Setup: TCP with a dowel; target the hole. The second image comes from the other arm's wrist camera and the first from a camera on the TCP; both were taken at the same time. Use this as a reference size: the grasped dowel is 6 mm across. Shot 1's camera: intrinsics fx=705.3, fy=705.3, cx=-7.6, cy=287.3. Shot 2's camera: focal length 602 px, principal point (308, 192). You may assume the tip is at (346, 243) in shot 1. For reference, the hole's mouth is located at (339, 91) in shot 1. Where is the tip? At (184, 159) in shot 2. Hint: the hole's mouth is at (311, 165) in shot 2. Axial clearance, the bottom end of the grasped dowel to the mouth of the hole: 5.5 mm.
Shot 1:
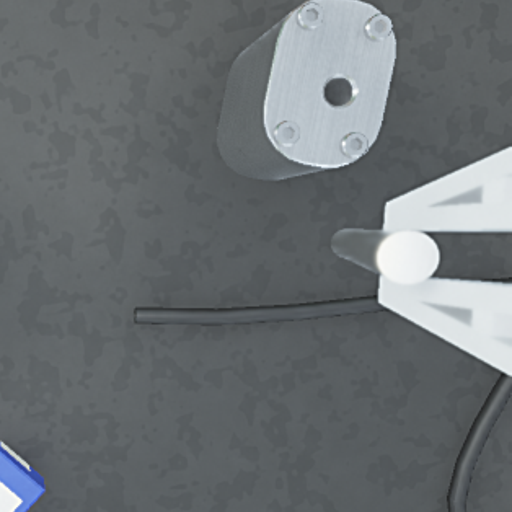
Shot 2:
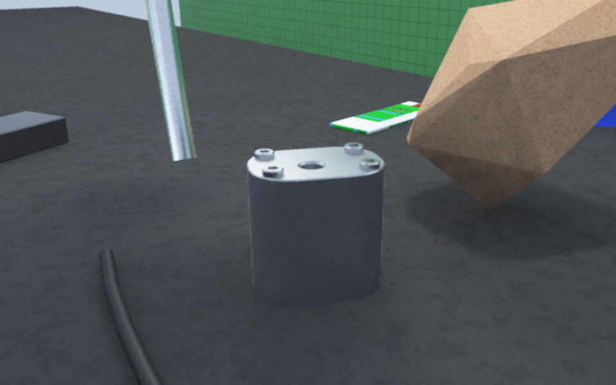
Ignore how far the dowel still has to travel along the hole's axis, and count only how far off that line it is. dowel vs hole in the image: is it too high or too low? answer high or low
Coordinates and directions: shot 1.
low
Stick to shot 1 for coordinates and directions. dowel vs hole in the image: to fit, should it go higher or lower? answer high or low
high
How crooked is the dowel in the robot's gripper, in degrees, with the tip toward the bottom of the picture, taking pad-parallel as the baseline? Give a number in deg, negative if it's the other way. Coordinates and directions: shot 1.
-2
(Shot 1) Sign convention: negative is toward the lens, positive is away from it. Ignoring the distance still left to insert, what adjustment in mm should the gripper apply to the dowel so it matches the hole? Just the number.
7.1
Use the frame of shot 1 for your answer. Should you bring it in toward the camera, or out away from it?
Out away from it
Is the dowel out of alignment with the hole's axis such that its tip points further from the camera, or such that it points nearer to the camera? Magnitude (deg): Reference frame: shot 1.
20 degrees further
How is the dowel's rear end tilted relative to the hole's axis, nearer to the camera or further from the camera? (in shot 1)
nearer
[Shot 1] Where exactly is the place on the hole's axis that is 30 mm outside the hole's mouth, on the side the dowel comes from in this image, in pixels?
(420, 54)
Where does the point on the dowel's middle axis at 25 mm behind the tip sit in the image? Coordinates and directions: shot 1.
(359, 246)
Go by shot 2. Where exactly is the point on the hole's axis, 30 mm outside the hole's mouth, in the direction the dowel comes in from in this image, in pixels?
(310, 47)
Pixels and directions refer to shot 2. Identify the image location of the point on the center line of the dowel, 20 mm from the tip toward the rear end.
(170, 76)
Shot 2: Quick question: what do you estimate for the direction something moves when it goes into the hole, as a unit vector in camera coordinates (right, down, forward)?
[0.01, 0.94, 0.35]
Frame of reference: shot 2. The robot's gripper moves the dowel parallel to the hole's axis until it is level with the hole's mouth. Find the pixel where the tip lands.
(186, 181)
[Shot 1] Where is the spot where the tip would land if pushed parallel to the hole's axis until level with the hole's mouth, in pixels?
(334, 243)
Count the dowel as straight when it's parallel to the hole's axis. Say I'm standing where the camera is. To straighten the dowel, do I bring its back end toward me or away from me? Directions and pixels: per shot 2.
Toward
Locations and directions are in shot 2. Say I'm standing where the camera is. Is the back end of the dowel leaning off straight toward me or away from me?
Away
